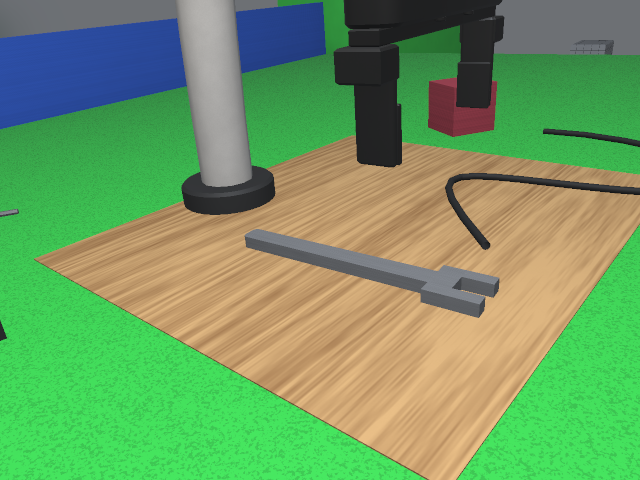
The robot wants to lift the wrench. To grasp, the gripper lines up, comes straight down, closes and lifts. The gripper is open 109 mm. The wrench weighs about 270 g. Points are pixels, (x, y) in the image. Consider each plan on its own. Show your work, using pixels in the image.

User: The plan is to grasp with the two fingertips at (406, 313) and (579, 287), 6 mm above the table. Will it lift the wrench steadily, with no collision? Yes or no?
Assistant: Way in: clear.
The fingers overlap it by 4 mm from their tips.
They meet a corner or a slope.
That's too steep for friction to hold.
Answer: No

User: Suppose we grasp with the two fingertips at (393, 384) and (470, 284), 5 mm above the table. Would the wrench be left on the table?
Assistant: Way in: a finger hits the wrench at (457, 275).
Answer: Yes.

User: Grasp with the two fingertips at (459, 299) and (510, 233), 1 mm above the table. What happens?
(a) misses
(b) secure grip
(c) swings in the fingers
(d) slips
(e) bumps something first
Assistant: Way in: a finger hits the wrench at (446, 285).
Answer: e

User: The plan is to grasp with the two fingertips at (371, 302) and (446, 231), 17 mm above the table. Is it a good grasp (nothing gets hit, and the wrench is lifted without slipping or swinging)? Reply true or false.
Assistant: Way in: clear.
Between the pads: nothing. They close 7 mm short of it.
Answer: false
